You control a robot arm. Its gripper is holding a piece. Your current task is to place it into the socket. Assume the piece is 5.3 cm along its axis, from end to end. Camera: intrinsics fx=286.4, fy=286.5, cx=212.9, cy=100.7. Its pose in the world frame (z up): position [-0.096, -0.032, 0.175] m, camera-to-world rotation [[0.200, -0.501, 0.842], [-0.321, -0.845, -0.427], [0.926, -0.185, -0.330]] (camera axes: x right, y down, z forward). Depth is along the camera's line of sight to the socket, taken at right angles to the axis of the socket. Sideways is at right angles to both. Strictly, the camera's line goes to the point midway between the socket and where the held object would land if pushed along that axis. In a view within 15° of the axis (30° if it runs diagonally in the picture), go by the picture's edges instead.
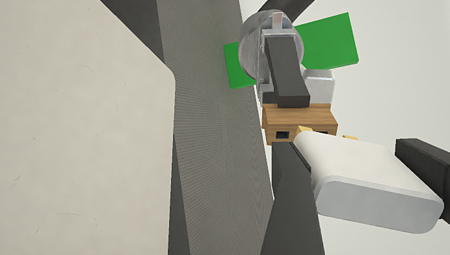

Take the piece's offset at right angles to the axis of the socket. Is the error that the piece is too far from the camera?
No
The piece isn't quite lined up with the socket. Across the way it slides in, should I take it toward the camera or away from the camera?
away
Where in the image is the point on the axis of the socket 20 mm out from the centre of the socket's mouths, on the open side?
(309, 157)
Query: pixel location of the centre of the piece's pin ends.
(325, 134)
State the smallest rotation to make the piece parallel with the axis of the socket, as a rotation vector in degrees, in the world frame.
[1, -3, 9]
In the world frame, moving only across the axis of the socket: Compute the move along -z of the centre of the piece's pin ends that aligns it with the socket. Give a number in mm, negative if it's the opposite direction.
+9.6
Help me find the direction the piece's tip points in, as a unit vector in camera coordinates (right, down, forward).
[0.06, -0.32, 0.94]
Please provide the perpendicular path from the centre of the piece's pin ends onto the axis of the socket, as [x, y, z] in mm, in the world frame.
[-1.3, -15.4, -9.6]
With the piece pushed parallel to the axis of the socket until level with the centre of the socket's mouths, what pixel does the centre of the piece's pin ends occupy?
(313, 109)
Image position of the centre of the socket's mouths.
(301, 135)
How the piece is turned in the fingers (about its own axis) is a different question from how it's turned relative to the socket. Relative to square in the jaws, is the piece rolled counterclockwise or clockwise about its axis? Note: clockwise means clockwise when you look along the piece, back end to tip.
clockwise
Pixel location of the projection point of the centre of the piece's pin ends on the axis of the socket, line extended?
(310, 162)
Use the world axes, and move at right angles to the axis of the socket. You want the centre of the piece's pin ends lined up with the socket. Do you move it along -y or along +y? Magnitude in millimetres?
-y, 15.4 mm
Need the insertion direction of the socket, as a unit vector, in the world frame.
[0.99, 0.00, -0.14]
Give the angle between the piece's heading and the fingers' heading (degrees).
8°
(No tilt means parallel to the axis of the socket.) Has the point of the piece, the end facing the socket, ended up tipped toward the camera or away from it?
Away from it
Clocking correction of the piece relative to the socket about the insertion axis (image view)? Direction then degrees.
CCW 13 deg
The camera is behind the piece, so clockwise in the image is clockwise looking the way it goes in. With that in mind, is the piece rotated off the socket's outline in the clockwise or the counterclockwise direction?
It's rotated off in the clockwise direction.
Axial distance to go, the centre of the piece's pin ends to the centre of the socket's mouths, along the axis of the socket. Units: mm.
24.5 mm
